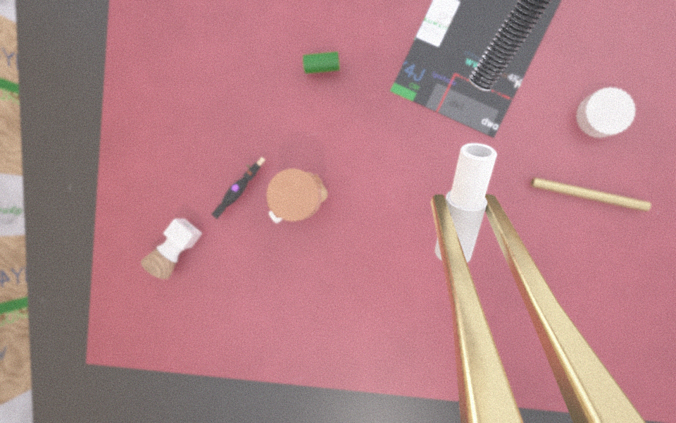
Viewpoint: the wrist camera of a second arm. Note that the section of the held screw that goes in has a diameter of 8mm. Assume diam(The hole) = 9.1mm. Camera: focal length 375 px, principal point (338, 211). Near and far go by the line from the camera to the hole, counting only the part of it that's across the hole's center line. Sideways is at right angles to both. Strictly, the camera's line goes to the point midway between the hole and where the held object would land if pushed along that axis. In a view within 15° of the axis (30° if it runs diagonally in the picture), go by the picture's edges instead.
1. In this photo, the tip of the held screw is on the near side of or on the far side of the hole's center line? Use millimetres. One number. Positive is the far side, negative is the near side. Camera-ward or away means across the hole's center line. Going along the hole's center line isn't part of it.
-7.3
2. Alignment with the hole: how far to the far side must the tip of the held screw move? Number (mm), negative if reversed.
7.3
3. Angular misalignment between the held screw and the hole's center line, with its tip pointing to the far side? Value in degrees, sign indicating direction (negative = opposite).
1
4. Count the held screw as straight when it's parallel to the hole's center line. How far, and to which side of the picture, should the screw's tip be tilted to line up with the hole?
21° to the right
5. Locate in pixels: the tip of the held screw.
(479, 84)
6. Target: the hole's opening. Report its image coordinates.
(478, 150)
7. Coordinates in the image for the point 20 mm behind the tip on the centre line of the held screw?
(523, 18)
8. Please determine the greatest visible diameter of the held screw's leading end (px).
25 px
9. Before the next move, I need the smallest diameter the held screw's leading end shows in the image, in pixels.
8 px
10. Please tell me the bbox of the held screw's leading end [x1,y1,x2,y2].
[467, 77, 490, 91]
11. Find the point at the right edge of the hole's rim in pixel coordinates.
(492, 153)
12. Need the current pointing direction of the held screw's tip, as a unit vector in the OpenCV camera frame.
[-0.33, 0.65, 0.68]
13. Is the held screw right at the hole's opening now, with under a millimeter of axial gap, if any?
No
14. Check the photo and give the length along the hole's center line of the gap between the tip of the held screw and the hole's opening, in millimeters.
25.1 mm
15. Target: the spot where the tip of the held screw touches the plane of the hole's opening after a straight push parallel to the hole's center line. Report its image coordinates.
(462, 157)
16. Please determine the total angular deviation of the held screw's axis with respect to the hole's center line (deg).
21°
